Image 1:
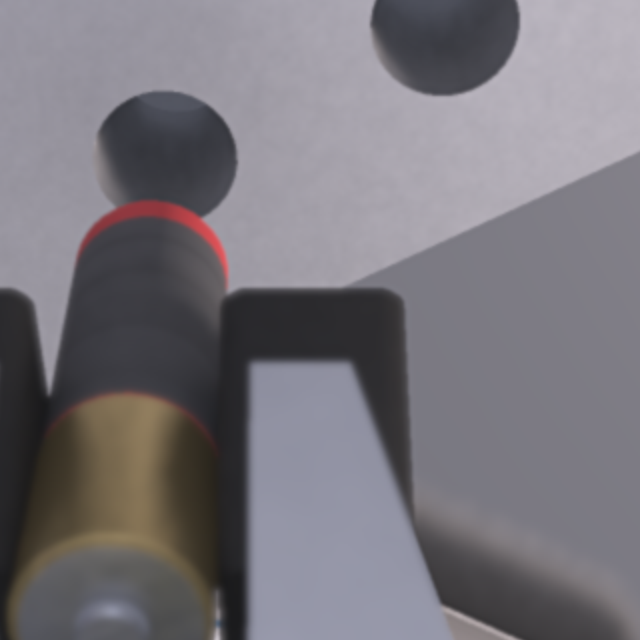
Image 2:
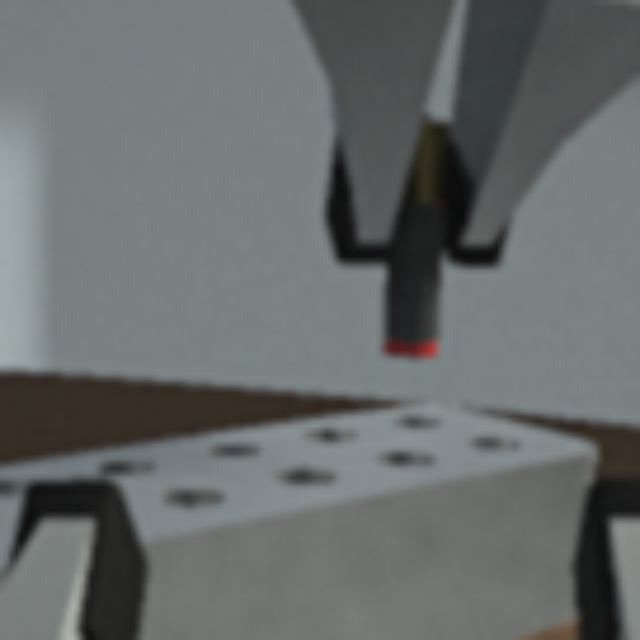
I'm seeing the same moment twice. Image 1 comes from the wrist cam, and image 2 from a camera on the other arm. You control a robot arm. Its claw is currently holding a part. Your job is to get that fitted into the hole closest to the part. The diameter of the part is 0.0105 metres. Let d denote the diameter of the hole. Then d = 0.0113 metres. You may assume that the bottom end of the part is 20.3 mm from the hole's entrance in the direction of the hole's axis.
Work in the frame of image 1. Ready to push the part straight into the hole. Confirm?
Yes. It's lined up and straight, so push it straight in.
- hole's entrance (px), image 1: [165, 159]
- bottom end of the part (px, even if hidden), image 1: [151, 269]
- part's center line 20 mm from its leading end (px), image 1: [136, 404]
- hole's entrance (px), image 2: [405, 459]
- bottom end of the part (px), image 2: [410, 354]
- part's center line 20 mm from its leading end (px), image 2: [414, 248]
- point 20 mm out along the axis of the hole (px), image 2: [410, 355]
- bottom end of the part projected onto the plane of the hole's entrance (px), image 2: [405, 459]
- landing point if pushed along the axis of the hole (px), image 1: [163, 162]
